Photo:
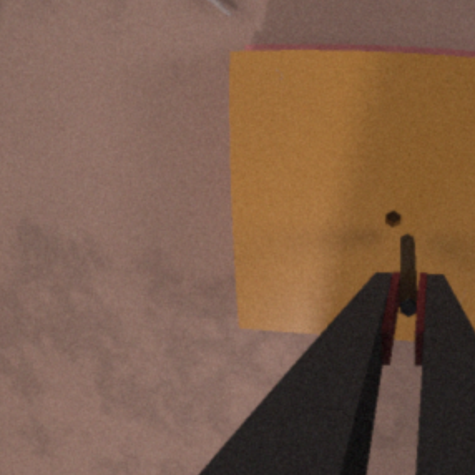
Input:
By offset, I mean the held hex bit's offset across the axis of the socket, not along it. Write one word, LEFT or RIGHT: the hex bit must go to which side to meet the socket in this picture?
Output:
LEFT

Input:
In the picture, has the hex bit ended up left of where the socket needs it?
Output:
No

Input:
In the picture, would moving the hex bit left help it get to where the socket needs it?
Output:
Yes

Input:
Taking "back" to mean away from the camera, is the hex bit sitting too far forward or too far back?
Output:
too far back

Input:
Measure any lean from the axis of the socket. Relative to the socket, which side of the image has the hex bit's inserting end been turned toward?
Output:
Left

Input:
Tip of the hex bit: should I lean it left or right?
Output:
Right.

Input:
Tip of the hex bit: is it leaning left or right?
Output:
Left.
